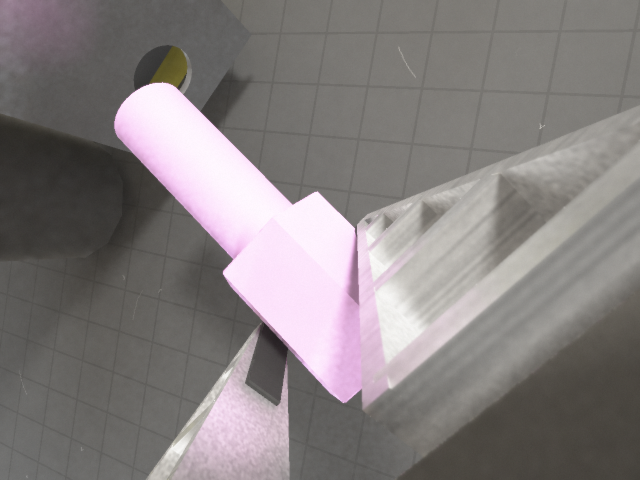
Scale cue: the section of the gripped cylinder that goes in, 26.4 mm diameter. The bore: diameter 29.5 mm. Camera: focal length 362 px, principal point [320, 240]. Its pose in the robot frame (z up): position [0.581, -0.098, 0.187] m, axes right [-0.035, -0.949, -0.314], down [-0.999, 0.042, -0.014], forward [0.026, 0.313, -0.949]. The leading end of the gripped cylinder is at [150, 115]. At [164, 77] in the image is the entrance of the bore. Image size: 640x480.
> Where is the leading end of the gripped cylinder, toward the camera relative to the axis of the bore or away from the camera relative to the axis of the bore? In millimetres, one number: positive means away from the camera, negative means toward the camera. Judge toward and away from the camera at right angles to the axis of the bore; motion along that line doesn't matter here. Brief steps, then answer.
Tip at [150, 115], bore at [164, 77]
Gap along the axis ≈ 38.4 mm
Pushed straight in, it lands at [88, 57]
Its miss has a component of 68.7 px toward the camera
Scale that way ≈ 2.24 px/mm
Offset = 68.7 / 2.24 = 30.7 mm
Answer: -30.7
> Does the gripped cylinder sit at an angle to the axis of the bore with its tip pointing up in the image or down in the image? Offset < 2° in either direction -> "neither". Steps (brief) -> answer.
Tip at [150, 115]
50 mm back along its center line: [247, 215]
If it were straight, that would be at [246, 205]
The difference has a component of 8.2 px down in the image
At about 3.09 px/mm, that's 8.2 / 3.09 = 2.7 mm
Its rear end leans asin(2.7 / 50) = 3° that way, so its tip points up in the image
Answer: up
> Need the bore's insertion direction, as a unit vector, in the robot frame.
[0.68, 0.73, 0.00]
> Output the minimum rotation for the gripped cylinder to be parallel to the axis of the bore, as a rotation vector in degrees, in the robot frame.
[-5, 5, 5]
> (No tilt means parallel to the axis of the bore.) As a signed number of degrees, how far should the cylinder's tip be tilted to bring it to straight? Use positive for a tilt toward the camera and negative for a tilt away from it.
-8°
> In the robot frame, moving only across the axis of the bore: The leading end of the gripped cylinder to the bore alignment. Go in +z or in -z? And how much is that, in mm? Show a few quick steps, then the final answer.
Move down in the image ≈ -14.8 mm, along [-0.72, 0.67, 0.20]
Move away from the camera ≈ 30.7 mm, along [-0.15, 0.14, -0.98]
z: -14.8 × 0.2 + 30.7 × -0.98 = -33.0 mm
Answer: -z, 33.0 mm
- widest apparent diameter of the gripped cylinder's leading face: 76 px
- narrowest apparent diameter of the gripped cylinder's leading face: 52 px
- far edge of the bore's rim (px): [182, 95]
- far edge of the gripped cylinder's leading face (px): [169, 129]
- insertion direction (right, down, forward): [-0.72, -0.65, 0.25]
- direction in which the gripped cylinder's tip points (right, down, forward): [-0.70, -0.71, 0.11]
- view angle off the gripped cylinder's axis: 54°
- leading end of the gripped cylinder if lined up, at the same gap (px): [218, 125]
